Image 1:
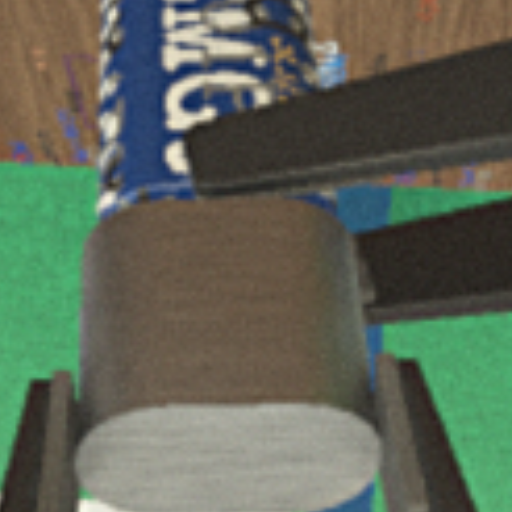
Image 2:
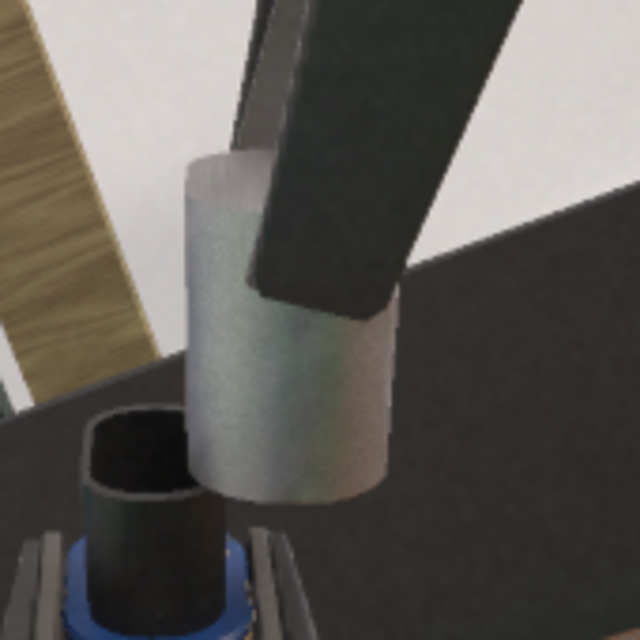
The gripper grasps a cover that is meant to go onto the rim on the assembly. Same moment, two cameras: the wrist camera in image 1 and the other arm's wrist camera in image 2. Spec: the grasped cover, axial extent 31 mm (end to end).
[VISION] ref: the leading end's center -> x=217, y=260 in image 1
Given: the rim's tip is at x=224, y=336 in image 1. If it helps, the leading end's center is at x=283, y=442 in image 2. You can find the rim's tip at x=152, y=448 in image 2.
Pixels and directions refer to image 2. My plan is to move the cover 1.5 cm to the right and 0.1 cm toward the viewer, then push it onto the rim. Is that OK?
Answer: No. That move goes the wrong way. Twist the cover 3° anticlockwise, as seen from its tail end. Shift the cover 1.5 cm to the left and 0.1 cm toward the viewer. Then slide it straight on.
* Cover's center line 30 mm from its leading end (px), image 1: x=228, y=459
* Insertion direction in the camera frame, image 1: [-0.04, -0.77, 0.63]
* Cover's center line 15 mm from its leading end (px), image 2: x=286, y=319
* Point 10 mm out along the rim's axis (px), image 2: x=150, y=367
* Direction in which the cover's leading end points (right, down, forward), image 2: [0.03, 0.89, 0.46]
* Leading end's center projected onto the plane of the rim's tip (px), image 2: x=283, y=443
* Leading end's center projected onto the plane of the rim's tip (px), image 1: x=217, y=259
